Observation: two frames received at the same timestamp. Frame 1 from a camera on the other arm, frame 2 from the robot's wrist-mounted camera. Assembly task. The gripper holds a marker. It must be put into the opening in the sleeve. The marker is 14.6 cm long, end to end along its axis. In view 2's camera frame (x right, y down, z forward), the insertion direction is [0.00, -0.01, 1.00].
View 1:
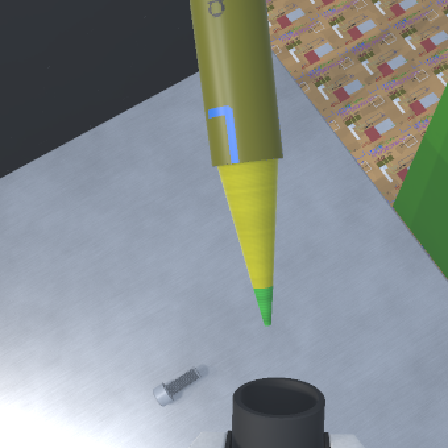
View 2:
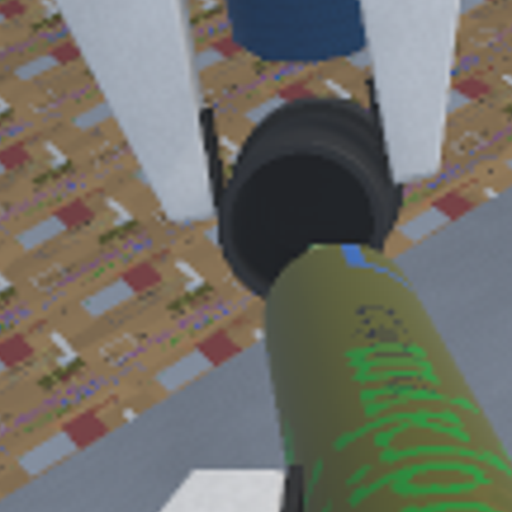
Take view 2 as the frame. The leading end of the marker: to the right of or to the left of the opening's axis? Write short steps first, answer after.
Leading end at (315, 250), opening at (301, 224)
Gap along the axis ≈ 17.8 mm
Pushed straight in, it lands at (325, 222)
Its miss has a component of 23.3 px to the right
Scale that way ≈ 7.58 px/mm
Offset = 23.3 / 7.58 = 3.1 mm
So: Right
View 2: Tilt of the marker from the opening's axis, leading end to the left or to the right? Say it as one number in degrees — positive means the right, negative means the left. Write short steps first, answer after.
Leading end at (315, 250)
50 mm back along its center line: (351, 350)
If it were straight, that would be at (278, 357)
The difference has a component of 72.9 px to the right
At about 10.48 px/mm, that's 72.9 / 10.48 = 7.0 mm
Its rear end leans asin(7.0 / 50) = 8° that way, so its leading end points to the left
So: -8
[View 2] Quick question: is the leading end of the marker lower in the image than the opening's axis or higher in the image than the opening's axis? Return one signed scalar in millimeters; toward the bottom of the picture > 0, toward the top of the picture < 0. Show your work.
Leading end at (315, 250), opening at (301, 224)
Gap along the axis ≈ 17.8 mm
Pushed straight in, it lands at (325, 222)
Its miss has a component of 2.1 px toward the top of the picture
Scale that way ≈ 7.5 px/mm
Offset = 2.1 / 7.5 = 0.3 mm
So: -0.3
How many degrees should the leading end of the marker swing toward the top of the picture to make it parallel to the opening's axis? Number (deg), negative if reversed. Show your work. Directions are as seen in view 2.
Leading end at (315, 250)
50 mm back along its center line: (351, 350)
If it were straight, that would be at (278, 357)
The difference has a component of 6.1 px toward the top of the picture
At about 10.37 px/mm, that's 6.1 / 10.37 = 0.6 mm
Its rear end leans asin(0.6 / 50) = 1° that way, so its leading end points toward the bottom of the picture
So: 1
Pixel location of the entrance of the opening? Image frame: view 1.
(278, 396)
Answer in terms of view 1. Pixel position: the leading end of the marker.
(267, 325)
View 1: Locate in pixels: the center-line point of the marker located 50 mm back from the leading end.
(240, 106)
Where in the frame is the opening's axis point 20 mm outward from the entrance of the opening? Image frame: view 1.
(281, 316)
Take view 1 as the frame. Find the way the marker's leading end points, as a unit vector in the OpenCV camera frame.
[0.11, 0.98, 0.18]
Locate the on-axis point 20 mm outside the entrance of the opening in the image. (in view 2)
(288, 256)
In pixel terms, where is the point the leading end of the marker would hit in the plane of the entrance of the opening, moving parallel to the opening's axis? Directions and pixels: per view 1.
(266, 395)
